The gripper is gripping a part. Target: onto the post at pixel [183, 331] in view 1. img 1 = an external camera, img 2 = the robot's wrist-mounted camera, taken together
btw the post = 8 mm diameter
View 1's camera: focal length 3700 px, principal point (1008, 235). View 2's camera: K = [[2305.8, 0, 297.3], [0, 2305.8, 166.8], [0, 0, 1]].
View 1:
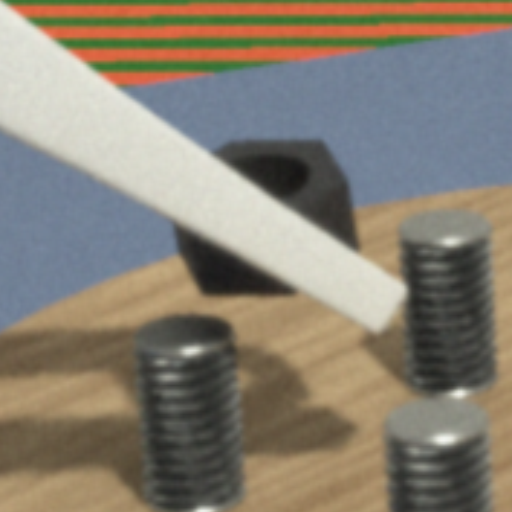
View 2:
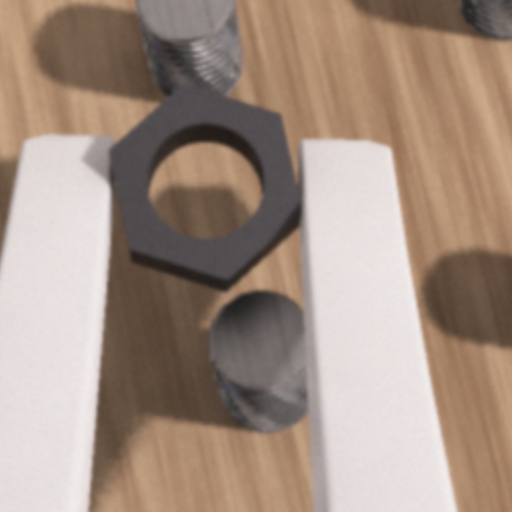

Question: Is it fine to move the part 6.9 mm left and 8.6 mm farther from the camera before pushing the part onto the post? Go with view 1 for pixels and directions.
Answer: Not yet. That move goes the wrong way. Swing the part's rear end 6 degrees right and 8 degrees farther from the camera, pivoting on its bottom. Move the part 6.9 mm left and 8.6 mm closer to the camera. Then push it straight on.
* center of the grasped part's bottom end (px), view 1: (269, 255)
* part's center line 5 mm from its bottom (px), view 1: (259, 200)
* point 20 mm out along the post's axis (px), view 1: (165, 83)
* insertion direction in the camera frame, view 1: [-0.01, 0.93, 0.36]
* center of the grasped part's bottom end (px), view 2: (205, 197)
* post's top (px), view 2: (260, 337)
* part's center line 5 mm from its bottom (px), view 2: (205, 185)
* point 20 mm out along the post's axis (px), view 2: (247, 253)
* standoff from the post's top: 2.4 mm
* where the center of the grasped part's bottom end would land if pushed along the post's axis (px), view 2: (207, 208)
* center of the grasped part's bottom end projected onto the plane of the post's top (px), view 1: (271, 283)
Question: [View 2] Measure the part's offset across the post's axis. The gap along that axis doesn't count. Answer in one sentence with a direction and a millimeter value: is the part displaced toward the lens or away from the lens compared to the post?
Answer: It is displaced 10.8 mm away from the lens.
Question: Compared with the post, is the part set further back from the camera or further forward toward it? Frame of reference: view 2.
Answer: Further back
